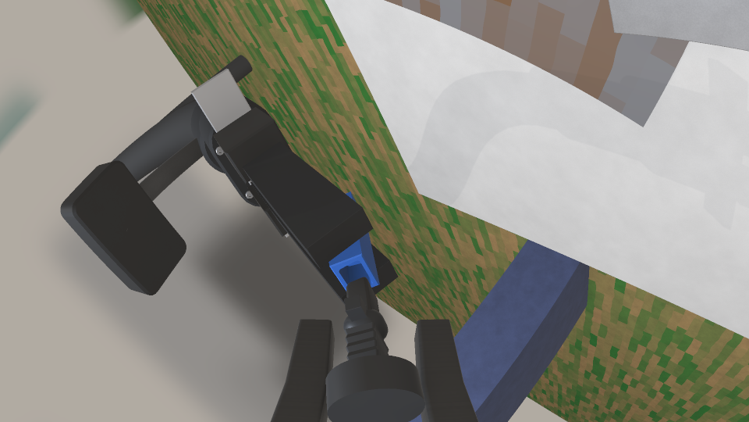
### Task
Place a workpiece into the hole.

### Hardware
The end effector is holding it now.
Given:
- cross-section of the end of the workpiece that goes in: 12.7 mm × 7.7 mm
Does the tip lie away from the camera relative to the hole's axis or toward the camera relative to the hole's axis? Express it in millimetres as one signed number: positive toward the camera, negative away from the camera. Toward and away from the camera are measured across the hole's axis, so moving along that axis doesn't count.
-4.1
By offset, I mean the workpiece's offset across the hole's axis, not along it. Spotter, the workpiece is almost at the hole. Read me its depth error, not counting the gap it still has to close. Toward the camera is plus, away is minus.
-4.1 mm
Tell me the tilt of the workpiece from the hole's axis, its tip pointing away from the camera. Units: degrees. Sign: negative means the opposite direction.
-1
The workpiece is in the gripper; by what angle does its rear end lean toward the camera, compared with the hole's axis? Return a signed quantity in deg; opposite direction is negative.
-1
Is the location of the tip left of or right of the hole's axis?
Right
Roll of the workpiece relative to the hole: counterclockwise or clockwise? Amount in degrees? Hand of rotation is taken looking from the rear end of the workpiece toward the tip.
Clockwise, 4 deg
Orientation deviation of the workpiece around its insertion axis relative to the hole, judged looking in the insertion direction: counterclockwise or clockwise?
clockwise
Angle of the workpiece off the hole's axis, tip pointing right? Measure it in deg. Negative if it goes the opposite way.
2
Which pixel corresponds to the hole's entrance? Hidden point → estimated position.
(355, 276)
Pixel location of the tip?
(361, 289)
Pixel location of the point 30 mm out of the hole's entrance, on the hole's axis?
(367, 351)
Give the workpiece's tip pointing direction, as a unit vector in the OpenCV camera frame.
[-0.11, -0.61, 0.79]
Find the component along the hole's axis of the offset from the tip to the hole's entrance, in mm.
2.3 mm
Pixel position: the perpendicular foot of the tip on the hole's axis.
(356, 281)
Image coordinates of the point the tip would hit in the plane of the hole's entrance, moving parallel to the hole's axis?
(360, 284)
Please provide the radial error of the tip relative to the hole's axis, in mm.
4.3 mm
